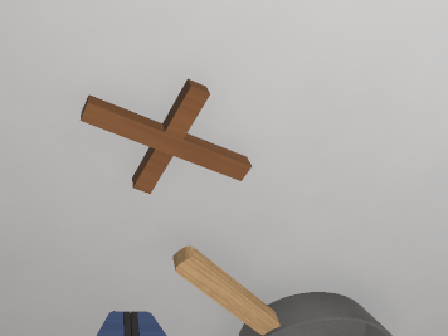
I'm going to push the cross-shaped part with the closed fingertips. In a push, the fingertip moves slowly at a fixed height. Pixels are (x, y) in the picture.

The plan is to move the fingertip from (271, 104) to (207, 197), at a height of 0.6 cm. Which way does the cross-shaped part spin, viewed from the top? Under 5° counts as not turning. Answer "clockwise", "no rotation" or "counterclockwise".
clockwise

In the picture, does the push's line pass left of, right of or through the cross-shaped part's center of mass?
Right of it

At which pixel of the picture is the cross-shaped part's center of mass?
(167, 139)

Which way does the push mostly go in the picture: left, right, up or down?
down
